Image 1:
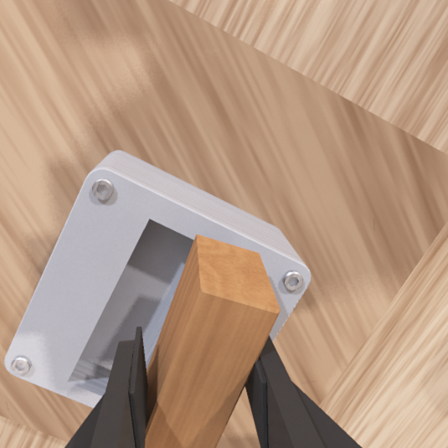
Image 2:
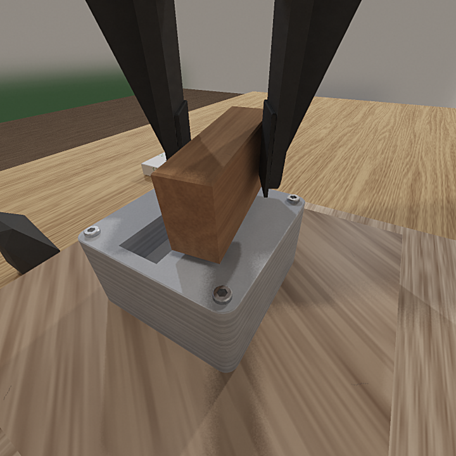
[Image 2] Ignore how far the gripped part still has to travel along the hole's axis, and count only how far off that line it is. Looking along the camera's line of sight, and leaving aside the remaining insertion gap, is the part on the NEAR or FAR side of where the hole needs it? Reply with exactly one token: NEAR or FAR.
NEAR
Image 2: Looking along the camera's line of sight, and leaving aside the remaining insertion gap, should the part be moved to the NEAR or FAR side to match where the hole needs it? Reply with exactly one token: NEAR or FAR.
FAR
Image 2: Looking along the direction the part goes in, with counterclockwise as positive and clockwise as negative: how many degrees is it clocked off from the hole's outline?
9°
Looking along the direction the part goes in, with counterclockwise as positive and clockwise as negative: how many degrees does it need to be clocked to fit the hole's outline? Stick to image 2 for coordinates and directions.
-9°
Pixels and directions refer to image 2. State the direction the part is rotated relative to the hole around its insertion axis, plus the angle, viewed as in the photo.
counterclockwise, 9°
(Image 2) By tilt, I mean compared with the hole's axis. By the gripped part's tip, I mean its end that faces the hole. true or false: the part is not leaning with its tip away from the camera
false
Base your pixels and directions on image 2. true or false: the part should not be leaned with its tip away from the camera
true
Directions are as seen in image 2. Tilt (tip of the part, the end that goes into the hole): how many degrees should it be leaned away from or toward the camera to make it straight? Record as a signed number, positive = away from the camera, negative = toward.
-5°
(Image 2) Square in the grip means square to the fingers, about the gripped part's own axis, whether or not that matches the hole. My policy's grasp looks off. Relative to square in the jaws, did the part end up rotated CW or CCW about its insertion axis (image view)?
CW
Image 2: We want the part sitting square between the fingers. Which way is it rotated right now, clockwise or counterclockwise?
Right now it's rotated clockwise, by 22°.
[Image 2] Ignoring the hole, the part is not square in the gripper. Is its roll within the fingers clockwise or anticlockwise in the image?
Clockwise
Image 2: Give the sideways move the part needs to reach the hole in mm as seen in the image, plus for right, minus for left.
-17 mm
